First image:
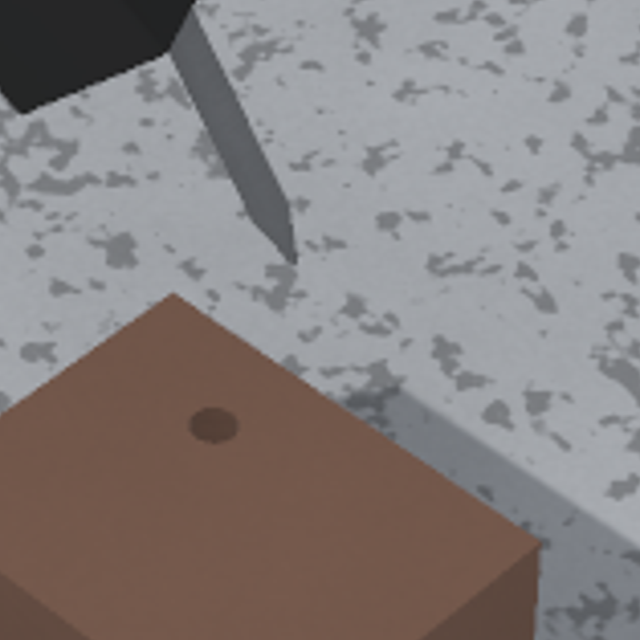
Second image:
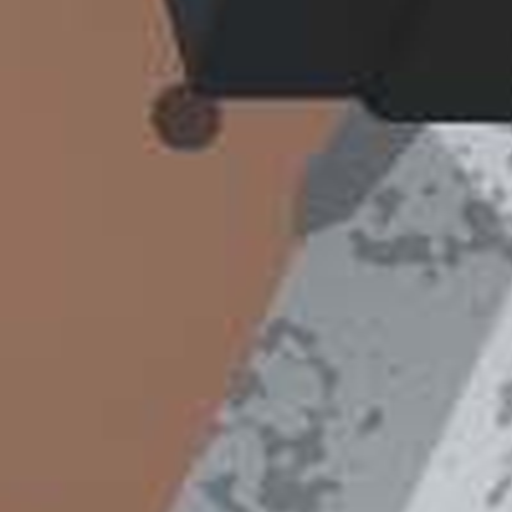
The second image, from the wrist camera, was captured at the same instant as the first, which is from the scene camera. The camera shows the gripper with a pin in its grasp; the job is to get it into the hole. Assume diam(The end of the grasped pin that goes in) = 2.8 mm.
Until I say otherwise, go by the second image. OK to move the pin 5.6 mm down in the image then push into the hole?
Not yet. That move goes the wrong way. Swing the pin's tail end 26.3 deg down in the image and 2.8 deg closer to the camera, pivoting on its tip. Shift the pin 5.6 mm up in the image. Then push it straight in.
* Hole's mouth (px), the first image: [213, 425]
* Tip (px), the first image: [295, 263]
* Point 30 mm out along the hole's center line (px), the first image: [219, 103]
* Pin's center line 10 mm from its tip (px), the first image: [237, 145]
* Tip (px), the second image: [295, 234]
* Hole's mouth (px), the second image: [187, 117]
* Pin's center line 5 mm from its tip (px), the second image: [333, 185]
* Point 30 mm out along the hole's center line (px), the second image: [398, 103]
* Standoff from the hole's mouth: 17.4 mm
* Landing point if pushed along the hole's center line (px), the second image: [185, 227]
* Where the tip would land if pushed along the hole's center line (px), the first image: [289, 446]

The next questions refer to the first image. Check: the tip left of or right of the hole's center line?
Right
